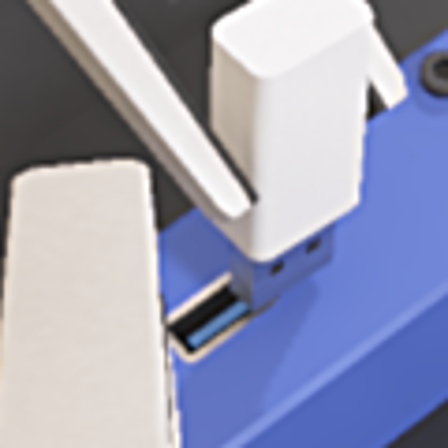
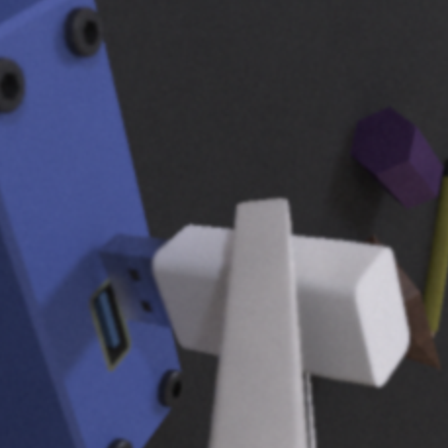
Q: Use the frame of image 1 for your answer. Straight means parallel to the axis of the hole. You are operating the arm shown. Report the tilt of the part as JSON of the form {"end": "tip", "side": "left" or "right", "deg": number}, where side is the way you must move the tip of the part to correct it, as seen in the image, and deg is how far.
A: {"end": "tip", "side": "right", "deg": 2}
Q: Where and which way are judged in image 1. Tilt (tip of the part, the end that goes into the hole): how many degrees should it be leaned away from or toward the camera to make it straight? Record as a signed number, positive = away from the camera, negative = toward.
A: 10°
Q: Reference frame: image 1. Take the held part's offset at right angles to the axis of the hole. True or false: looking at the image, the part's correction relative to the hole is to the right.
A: False
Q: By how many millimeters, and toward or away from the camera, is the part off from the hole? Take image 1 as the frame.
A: 3.2 mm away from the camera.
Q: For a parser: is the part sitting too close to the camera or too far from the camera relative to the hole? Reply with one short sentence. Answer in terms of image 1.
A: It is too far from the camera.
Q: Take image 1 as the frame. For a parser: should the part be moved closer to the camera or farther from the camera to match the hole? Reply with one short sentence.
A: It should be moved closer to the camera.
